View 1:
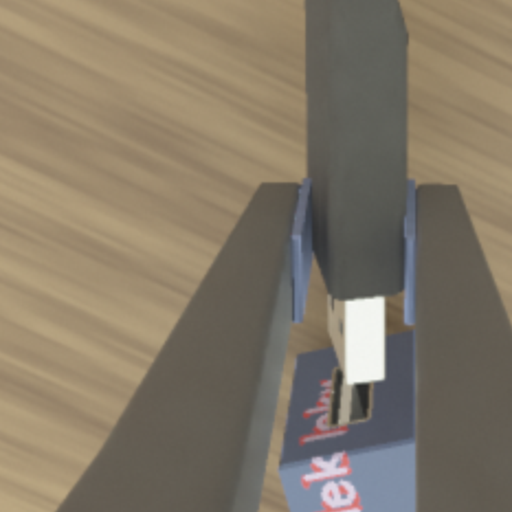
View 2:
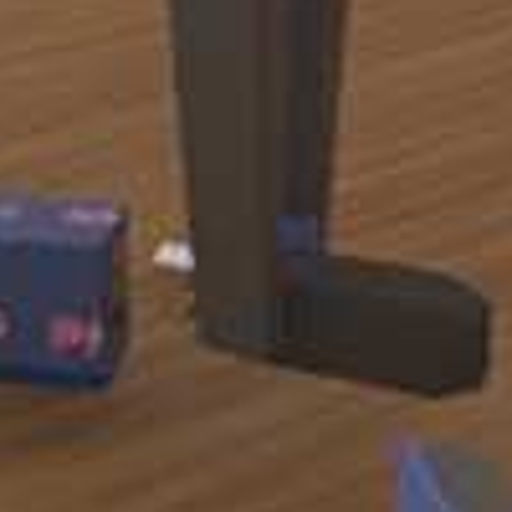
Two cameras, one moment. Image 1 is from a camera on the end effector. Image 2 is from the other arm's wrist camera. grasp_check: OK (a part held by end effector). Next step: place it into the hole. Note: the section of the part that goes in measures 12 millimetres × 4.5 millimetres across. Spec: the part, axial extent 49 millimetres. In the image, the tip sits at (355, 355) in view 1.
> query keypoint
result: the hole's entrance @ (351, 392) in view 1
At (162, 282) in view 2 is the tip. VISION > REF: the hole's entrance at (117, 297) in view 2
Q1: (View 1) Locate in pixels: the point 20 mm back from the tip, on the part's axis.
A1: (354, 201)
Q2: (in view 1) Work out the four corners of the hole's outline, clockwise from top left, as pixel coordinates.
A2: (336, 368), (371, 361), (368, 418), (329, 426)
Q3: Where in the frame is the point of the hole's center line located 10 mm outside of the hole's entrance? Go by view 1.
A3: (331, 322)
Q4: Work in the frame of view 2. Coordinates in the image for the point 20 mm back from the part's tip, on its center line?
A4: (288, 307)
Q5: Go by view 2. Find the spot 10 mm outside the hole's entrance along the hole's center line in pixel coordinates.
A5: (182, 302)
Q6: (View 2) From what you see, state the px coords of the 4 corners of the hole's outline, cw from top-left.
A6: (120, 254), (122, 326), (115, 340), (113, 267)
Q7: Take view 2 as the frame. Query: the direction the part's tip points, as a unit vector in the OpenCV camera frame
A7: [-0.85, -0.13, 0.50]
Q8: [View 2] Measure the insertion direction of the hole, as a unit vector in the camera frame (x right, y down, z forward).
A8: [-0.95, -0.05, 0.30]
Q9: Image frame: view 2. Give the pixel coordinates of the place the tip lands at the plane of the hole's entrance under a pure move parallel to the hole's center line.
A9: (113, 278)
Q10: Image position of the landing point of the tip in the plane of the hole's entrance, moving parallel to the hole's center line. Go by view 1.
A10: (370, 409)
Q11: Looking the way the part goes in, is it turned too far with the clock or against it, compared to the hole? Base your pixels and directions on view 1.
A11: Against it
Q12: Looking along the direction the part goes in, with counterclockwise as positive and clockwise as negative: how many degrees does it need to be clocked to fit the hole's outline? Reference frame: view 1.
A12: -14°
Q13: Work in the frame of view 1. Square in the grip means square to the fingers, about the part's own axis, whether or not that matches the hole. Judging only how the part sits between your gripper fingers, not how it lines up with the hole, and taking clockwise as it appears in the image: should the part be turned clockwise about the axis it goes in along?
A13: Yes
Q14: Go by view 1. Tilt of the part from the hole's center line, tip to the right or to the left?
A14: Left
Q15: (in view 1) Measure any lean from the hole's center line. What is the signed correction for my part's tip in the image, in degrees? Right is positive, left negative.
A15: 13°
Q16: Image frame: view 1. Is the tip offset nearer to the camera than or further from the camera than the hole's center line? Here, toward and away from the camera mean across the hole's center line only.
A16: Nearer
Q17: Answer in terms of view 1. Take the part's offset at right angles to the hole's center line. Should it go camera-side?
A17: No.
